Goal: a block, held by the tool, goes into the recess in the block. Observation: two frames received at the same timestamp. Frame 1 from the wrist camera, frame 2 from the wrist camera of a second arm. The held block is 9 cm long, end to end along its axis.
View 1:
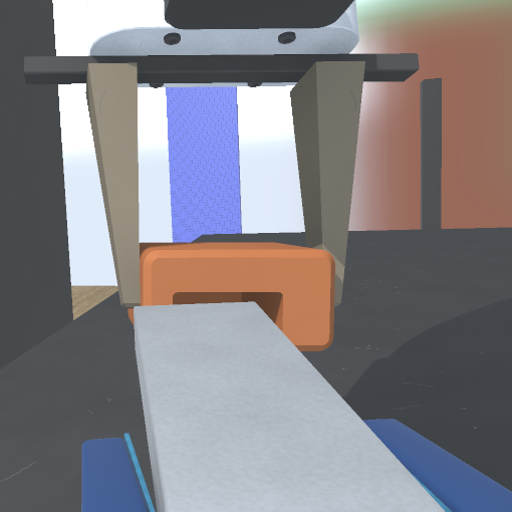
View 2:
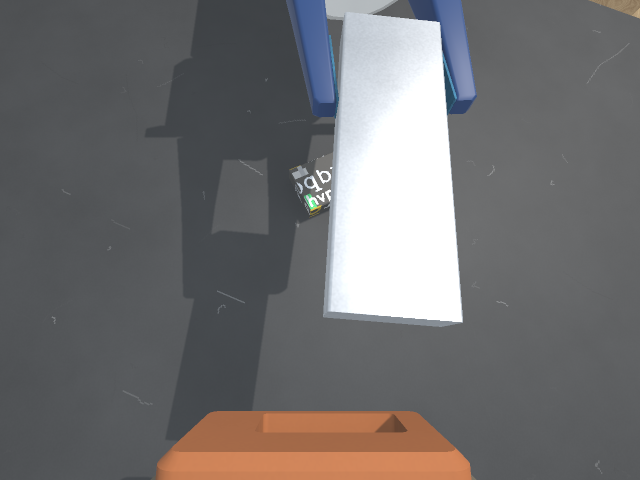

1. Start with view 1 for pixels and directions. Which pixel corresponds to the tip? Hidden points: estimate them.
(194, 327)
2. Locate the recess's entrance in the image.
(227, 315)
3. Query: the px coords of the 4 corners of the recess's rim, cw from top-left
(172, 292), (283, 292), (282, 338), (172, 338)
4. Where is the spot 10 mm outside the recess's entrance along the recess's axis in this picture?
(237, 321)
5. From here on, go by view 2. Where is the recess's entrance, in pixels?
(329, 422)
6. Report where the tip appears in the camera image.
(388, 319)
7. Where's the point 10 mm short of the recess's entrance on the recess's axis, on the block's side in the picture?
(329, 373)
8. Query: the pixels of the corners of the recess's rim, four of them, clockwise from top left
(263, 413), (393, 413), (409, 432), (254, 432)
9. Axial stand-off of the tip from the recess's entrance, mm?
21.7 mm
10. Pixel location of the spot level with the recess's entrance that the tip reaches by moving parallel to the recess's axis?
(394, 423)
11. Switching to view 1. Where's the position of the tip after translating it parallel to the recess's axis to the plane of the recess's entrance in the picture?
(178, 312)
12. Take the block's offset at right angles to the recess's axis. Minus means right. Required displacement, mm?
-13.8 mm
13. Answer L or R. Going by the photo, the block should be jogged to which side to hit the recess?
R
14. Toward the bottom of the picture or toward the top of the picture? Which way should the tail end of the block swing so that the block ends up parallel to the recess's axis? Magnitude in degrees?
Up, 7 degrees
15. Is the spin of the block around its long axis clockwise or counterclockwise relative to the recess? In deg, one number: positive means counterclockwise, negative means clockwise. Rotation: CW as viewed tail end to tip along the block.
+3
